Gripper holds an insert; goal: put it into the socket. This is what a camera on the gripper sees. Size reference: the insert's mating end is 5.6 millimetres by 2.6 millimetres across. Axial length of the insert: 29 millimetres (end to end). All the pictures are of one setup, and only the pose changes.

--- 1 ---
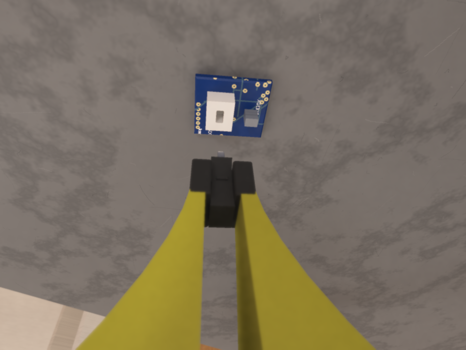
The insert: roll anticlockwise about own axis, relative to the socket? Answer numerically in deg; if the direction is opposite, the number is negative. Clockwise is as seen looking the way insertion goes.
0

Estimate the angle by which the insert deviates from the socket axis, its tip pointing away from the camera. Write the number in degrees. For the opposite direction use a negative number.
0

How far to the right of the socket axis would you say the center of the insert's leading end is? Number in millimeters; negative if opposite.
0.0
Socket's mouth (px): (219, 116)
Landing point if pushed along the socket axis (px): (219, 116)
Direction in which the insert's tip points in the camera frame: [-0.04, -0.69, 0.72]

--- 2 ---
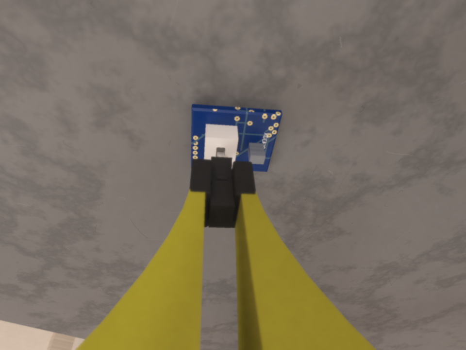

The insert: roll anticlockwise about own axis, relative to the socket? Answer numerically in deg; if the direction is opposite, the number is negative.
0

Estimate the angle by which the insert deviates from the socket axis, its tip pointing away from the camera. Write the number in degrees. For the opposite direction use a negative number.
0

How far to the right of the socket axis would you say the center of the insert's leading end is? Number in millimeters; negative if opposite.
0.0
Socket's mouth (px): (220, 154)
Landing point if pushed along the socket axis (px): (220, 154)
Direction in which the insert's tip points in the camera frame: [-0.04, -0.69, 0.72]

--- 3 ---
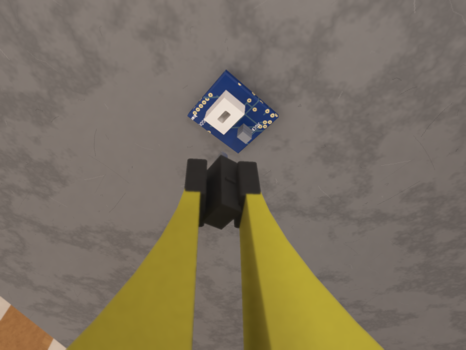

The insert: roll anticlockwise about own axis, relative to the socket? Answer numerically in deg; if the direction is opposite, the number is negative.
4

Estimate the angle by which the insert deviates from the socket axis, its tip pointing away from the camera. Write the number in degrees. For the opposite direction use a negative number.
-3

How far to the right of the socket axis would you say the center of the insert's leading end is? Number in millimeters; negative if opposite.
1.6
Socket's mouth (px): (223, 117)
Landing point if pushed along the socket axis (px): (227, 115)
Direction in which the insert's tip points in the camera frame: [-0.04, -0.69, 0.72]

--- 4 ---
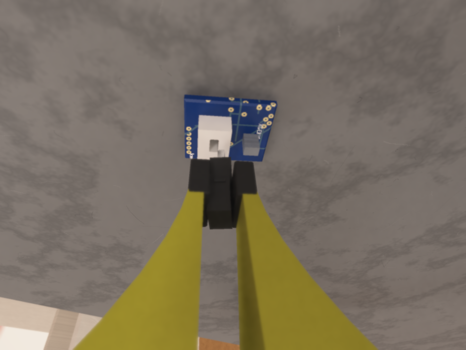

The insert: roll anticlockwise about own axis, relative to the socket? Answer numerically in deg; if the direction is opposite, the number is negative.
8

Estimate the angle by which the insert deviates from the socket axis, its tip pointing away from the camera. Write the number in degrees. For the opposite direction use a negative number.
0

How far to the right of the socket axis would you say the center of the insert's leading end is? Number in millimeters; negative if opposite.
2.9
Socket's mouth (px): (213, 145)
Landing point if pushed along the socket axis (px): (221, 150)
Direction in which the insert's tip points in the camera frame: [0.00, -0.76, 0.65]

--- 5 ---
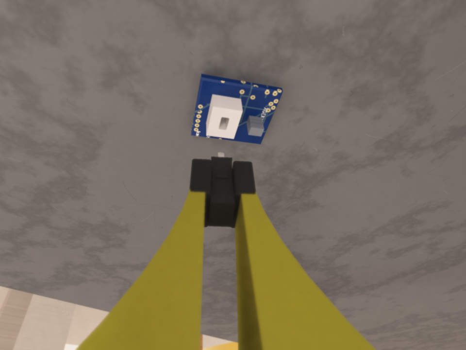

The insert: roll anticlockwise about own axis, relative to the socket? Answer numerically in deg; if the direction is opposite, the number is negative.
7

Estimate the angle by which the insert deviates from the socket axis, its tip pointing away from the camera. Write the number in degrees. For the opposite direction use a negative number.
8

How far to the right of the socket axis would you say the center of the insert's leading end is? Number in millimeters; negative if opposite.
-2.2
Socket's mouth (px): (223, 123)
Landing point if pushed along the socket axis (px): (218, 128)
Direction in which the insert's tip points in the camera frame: [-0.04, -0.65, 0.76]

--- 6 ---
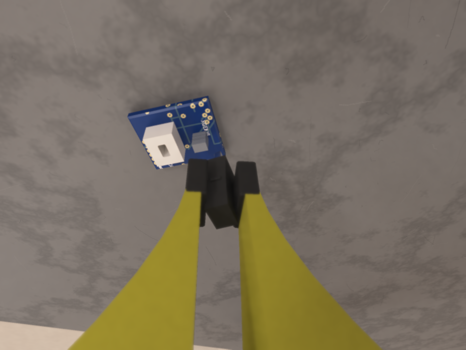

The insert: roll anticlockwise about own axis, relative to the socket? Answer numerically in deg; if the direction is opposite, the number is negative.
5

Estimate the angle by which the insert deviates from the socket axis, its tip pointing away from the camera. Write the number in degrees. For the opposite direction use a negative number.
0

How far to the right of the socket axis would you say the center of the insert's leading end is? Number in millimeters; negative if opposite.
21.8
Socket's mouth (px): (164, 150)
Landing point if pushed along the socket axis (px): (219, 140)
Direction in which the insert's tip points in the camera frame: [-0.05, -0.69, 0.72]

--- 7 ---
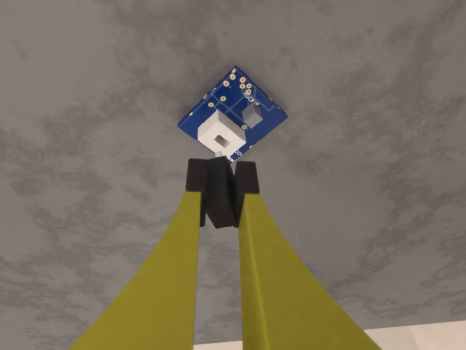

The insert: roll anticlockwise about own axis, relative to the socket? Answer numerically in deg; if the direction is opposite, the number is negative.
-28

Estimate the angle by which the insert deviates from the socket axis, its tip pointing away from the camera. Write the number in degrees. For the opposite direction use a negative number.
-1

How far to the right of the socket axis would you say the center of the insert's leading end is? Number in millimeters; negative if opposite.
-1.0
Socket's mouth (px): (222, 141)
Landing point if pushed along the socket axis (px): (219, 144)
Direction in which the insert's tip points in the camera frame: [-0.04, -0.69, 0.72]

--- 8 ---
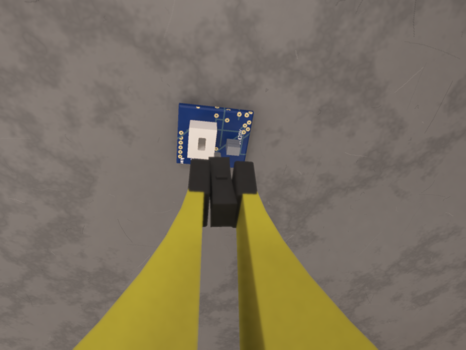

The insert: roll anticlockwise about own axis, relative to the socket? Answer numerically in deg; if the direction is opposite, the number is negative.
2

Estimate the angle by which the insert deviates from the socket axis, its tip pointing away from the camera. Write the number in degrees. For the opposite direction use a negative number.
-8

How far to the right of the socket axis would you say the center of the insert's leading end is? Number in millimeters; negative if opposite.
6.0
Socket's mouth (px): (201, 144)
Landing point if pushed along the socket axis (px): (215, 132)
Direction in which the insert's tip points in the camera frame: [-0.11, -0.67, 0.74]
